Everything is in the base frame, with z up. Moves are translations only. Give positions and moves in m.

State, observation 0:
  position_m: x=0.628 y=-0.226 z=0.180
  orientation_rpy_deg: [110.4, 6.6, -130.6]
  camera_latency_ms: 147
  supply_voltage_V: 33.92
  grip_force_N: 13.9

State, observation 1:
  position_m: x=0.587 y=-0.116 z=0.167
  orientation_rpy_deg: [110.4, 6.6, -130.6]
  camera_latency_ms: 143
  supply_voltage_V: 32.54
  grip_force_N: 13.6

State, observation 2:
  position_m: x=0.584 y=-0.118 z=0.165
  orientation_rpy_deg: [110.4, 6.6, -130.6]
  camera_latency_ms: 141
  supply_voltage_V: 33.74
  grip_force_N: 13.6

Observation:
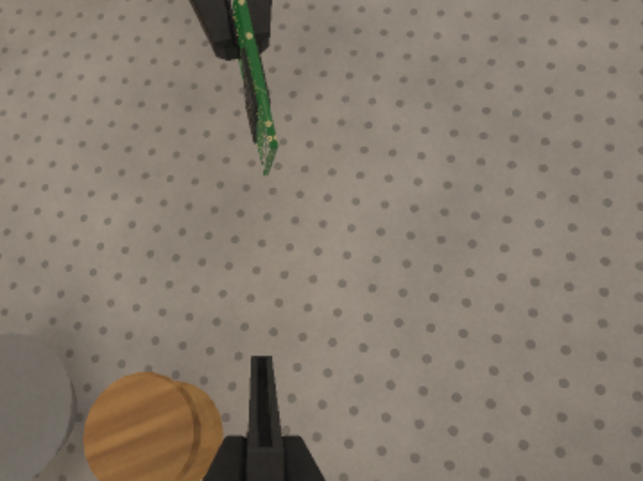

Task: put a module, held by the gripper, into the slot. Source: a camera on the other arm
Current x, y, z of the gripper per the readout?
x=0.584 y=-0.118 z=0.165
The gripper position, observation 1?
x=0.587 y=-0.116 z=0.167
